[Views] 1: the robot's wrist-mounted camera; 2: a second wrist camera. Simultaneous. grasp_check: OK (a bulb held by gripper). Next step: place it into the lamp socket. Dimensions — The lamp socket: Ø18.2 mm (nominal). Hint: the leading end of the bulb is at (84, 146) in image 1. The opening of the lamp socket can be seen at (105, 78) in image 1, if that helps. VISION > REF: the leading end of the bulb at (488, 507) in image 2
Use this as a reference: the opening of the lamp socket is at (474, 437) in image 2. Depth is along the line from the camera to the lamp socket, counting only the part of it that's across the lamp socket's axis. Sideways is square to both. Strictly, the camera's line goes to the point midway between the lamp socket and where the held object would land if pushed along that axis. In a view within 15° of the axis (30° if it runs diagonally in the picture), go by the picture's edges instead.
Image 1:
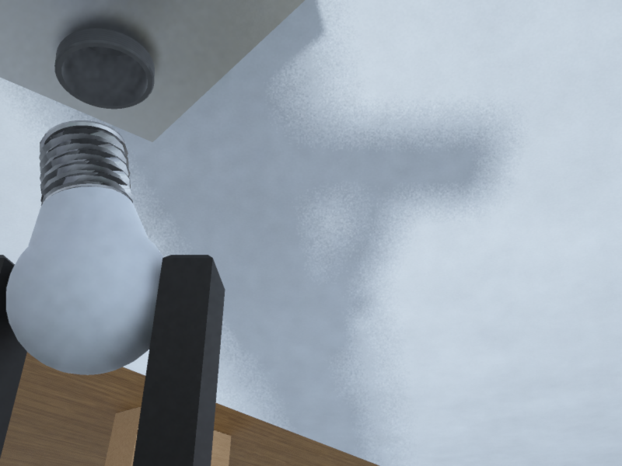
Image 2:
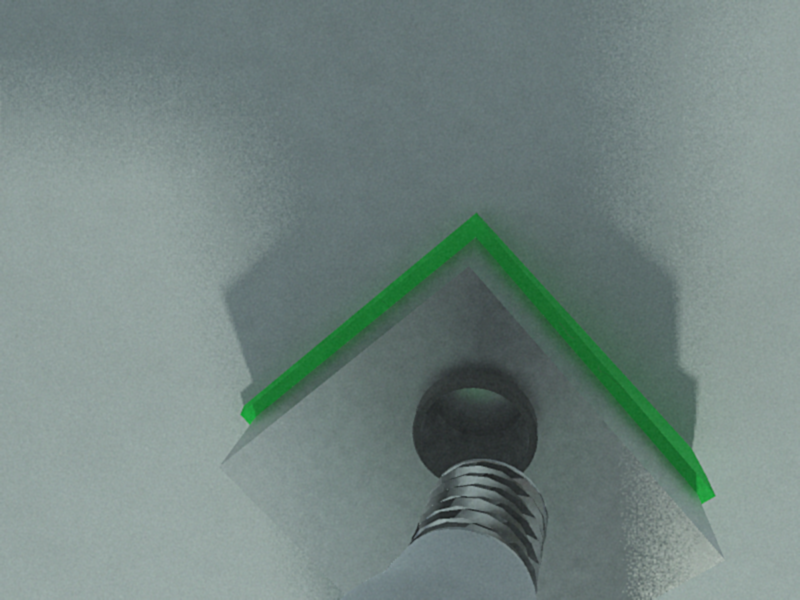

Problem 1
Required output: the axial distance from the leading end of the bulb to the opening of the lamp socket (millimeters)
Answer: 19
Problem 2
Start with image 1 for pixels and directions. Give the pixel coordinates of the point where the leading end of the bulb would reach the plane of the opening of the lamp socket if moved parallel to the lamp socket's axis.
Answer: (90, 78)
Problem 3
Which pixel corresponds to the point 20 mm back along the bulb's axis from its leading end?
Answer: (89, 225)
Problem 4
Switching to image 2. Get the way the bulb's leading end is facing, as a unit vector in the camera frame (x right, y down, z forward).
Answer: [0.28, -0.31, 0.91]
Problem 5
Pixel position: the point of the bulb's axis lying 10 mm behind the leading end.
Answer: (475, 552)
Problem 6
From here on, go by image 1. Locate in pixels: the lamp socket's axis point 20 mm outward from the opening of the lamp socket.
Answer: (100, 148)
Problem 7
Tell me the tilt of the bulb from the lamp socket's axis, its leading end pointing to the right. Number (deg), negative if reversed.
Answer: -7
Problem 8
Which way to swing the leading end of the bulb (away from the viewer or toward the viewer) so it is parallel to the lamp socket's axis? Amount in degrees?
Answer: 4° toward
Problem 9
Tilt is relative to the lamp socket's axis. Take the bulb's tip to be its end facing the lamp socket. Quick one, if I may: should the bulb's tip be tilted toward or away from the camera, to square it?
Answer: Toward
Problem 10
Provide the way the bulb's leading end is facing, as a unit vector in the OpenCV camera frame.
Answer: [-0.25, -0.84, 0.47]
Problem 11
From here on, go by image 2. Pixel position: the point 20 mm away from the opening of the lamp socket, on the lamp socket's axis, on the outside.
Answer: (466, 507)
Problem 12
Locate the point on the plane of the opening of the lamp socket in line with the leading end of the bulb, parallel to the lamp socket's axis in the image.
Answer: (493, 441)
